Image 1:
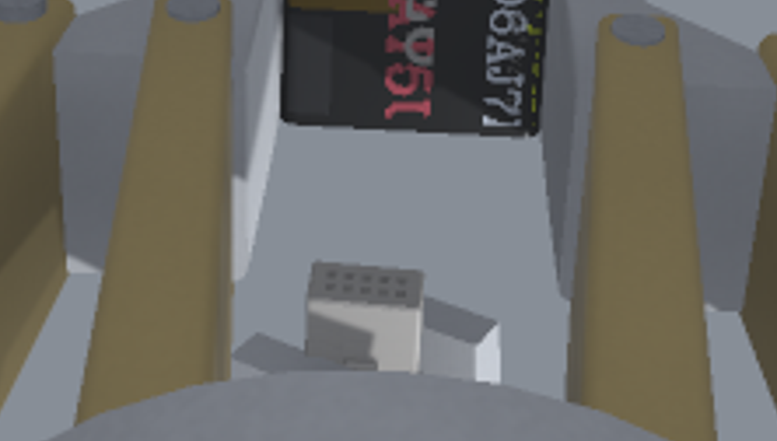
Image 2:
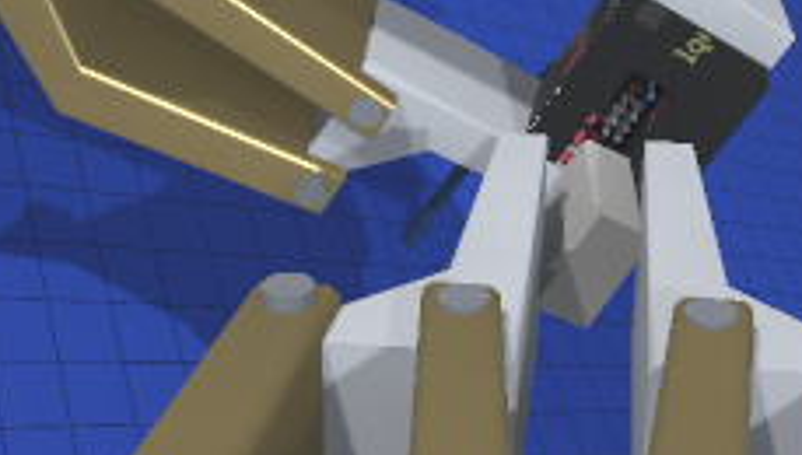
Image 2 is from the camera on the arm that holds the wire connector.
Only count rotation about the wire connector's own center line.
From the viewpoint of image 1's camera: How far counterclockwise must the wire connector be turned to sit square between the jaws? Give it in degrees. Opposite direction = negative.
-29

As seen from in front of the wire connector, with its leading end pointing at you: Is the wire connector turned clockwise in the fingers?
no

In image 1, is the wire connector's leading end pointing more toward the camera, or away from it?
toward

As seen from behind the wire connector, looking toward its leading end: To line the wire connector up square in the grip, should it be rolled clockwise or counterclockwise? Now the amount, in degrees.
counterclockwise, 29°

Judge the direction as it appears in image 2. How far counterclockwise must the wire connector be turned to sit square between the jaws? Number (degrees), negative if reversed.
29
